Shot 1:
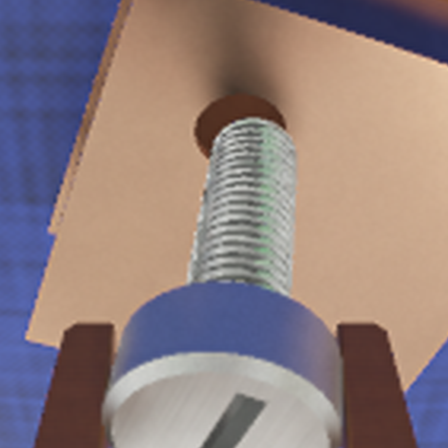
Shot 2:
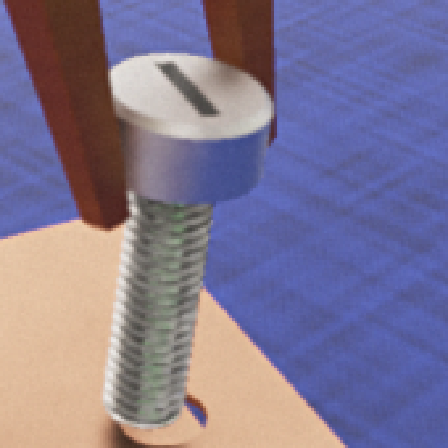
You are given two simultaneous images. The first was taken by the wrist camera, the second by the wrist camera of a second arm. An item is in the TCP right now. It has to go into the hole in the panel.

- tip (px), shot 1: x=254, y=152
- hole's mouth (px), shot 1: x=240, y=132
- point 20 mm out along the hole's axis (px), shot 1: x=243, y=229
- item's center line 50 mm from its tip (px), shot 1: x=219, y=440
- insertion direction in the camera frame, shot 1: [-0.01, -0.59, 0.81]
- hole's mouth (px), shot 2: x=163, y=416
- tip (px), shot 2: x=142, y=406
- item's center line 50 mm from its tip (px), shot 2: x=186, y=92
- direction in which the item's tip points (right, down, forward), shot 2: [-0.12, 0.89, 0.45]
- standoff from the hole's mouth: 2 mm
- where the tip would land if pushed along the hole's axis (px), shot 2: x=142, y=416
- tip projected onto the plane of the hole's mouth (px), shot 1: x=254, y=144
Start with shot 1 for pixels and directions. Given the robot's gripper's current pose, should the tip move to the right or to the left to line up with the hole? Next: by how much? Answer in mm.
left, 2 mm
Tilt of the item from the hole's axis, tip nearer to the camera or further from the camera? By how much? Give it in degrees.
further, 4°
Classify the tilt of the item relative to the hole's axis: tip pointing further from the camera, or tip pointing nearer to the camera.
further
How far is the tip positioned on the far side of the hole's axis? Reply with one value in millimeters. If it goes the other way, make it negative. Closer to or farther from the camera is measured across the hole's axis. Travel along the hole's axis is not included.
2
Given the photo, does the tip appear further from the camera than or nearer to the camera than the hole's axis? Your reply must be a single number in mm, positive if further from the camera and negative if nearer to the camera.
2
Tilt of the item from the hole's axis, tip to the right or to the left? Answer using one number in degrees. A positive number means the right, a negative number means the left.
5
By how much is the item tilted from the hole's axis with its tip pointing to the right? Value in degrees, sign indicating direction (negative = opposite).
5
